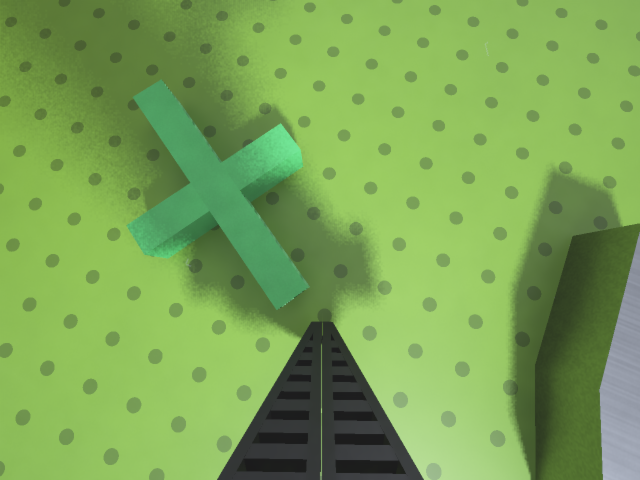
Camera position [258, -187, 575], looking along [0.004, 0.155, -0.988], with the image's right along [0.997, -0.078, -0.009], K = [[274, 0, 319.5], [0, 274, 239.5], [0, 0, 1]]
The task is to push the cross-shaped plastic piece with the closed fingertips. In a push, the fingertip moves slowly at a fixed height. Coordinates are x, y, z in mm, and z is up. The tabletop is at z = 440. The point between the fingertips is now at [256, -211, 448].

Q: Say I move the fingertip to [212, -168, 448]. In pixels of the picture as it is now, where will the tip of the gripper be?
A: [222, 248]

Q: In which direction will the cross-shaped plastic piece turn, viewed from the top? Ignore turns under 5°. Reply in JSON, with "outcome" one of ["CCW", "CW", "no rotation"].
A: {"outcome": "CW"}

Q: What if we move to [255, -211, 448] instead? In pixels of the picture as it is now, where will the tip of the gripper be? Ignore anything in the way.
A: [321, 336]

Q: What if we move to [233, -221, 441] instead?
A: [274, 361]

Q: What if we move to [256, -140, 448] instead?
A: [310, 185]

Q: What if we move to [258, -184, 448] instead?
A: [323, 276]

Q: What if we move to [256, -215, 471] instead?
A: [322, 360]
